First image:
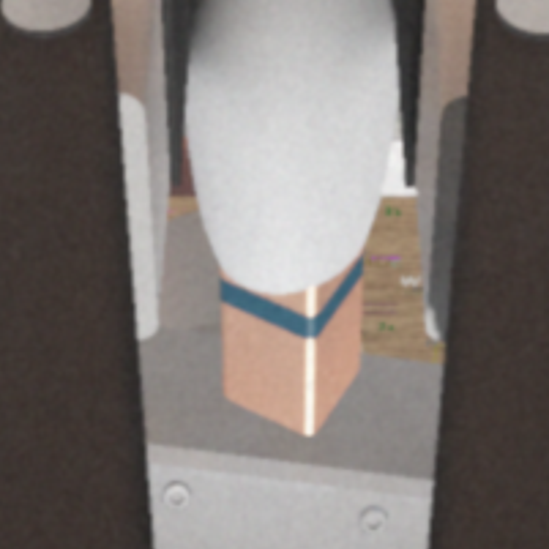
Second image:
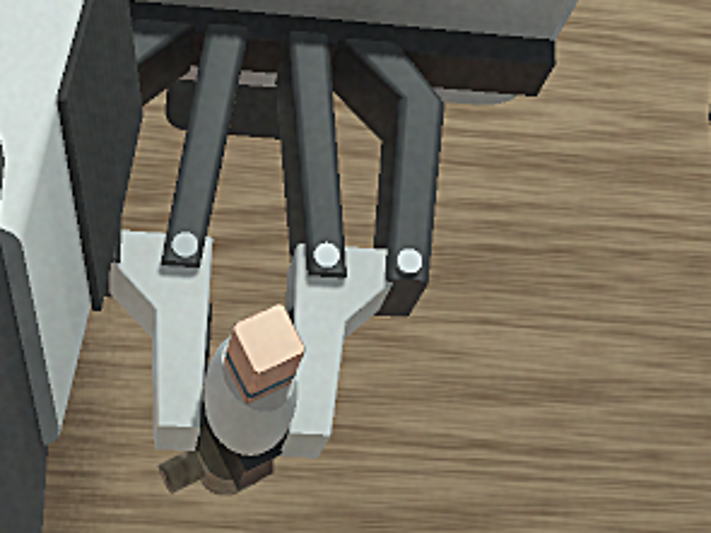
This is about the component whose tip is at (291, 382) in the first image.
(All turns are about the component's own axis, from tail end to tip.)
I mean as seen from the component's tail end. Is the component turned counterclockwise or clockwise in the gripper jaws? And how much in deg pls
29 degrees clockwise

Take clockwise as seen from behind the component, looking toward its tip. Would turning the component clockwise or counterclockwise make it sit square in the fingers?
Counterclockwise

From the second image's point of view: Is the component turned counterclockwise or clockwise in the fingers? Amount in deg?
29 degrees counterclockwise
